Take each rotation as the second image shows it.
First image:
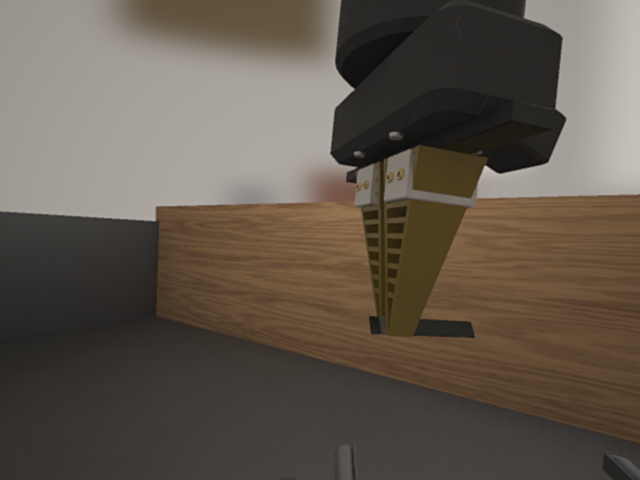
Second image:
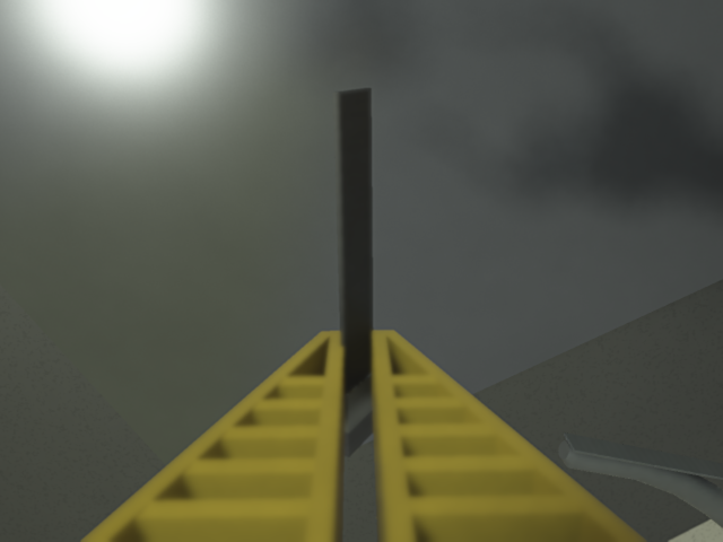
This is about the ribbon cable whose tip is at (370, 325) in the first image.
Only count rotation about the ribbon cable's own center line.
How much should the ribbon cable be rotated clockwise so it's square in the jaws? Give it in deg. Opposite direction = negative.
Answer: -32

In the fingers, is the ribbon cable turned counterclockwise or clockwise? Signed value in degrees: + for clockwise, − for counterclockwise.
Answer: 32
